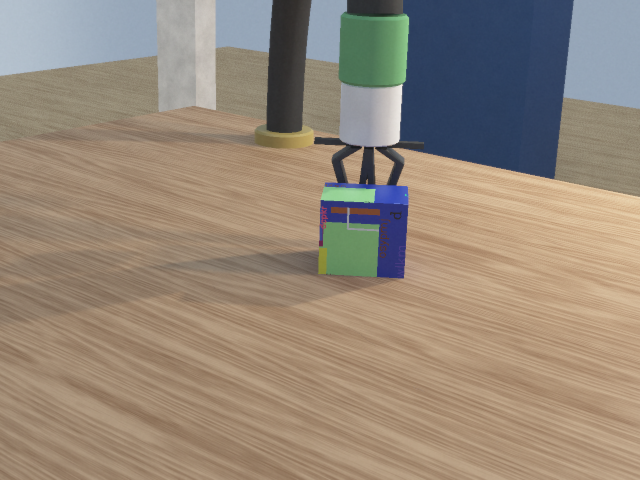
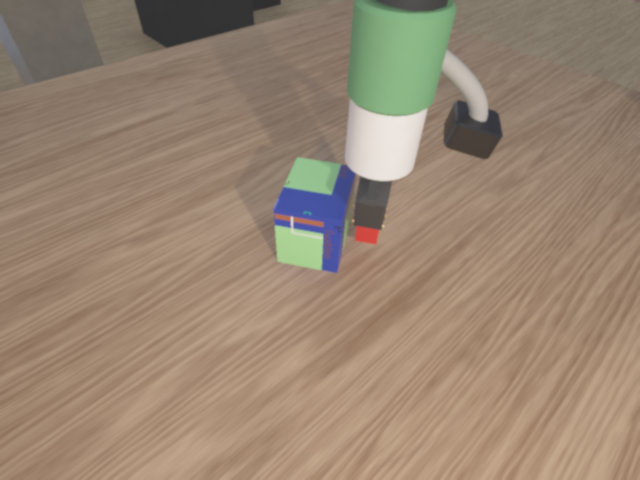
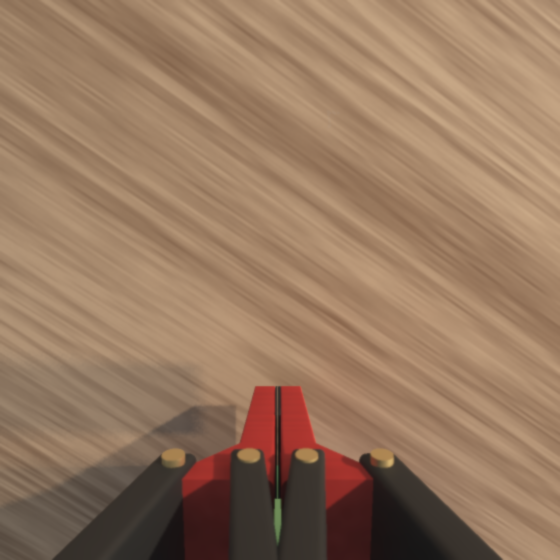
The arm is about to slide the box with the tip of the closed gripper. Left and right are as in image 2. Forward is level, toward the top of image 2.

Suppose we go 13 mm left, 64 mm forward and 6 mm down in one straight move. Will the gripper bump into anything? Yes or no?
Yes
